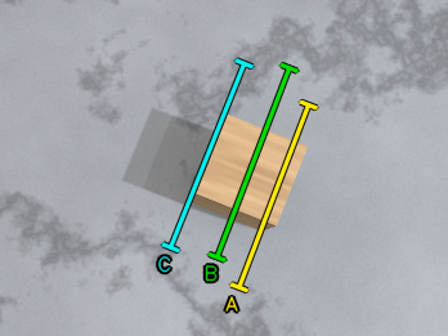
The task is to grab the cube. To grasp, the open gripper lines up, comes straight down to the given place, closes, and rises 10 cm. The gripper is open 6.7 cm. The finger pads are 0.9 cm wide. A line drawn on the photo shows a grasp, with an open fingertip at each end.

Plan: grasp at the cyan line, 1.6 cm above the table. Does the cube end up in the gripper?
Yes.
